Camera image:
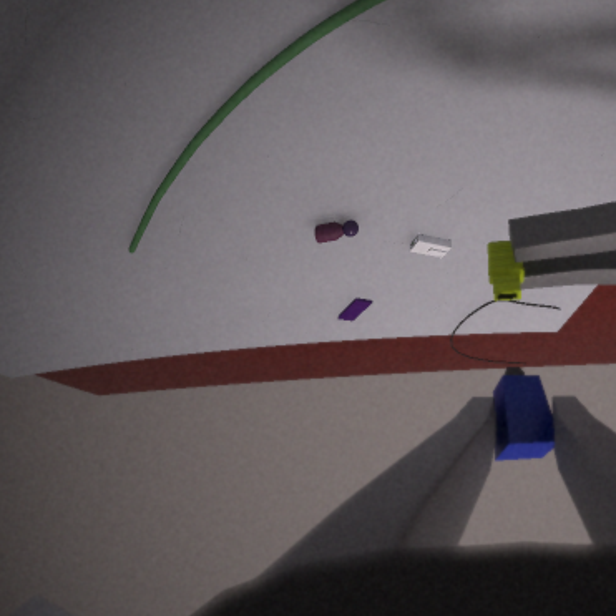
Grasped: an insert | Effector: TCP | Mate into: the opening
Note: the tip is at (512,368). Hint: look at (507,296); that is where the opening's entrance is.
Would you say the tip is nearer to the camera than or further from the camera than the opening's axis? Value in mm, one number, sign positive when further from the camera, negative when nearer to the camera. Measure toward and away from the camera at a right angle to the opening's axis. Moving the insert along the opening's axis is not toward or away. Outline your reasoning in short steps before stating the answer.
Tip at (512,368), opening at (507,296)
Gap along the axis ≈ 24.3 mm
Pushed straight in, it lands at (508,307)
Its miss has a component of 11.0 px further from the camera
Scale that way ≈ 1.67 px/mm
Offset = 11.0 / 1.67 = 6.6 mm
So: 6.6
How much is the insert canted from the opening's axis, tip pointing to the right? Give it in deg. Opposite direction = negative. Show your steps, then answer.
Tip at (512,368)
20 mm back along its center line: (522,425)
If it were straight, that would be at (516,425)
The difference has a component of 5.7 px to the right
At about 3.24 px/mm, that's 5.7 / 3.24 = 1.8 mm
Its tail end leans asin(1.8 / 20) = 5° that way, so its tip points to the left
So: -5
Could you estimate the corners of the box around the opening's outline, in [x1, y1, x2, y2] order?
[497, 293, 517, 299]
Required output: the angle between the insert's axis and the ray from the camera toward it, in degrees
63 degrees
